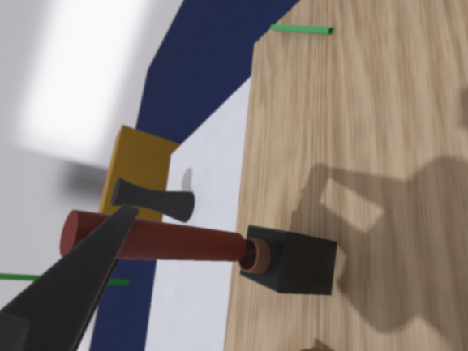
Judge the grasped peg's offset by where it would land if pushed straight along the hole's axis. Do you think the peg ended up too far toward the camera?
No
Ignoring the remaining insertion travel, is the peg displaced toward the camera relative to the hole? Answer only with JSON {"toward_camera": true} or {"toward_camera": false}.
{"toward_camera": false}
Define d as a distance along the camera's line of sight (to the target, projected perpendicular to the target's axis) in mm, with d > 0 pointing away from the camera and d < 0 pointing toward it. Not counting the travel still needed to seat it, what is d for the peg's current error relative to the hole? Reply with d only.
4.3
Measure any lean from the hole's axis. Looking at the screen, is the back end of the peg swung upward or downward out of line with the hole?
downward
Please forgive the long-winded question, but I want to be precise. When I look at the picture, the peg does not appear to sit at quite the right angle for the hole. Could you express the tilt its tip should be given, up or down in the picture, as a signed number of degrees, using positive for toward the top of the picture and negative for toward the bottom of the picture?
-2°
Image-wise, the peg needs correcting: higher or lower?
Lower
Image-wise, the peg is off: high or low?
High
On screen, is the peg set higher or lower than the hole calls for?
higher
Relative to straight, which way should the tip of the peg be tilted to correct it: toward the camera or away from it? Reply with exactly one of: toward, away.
toward
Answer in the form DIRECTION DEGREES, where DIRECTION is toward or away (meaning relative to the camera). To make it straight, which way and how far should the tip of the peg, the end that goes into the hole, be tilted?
toward 13
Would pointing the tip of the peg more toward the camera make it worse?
No
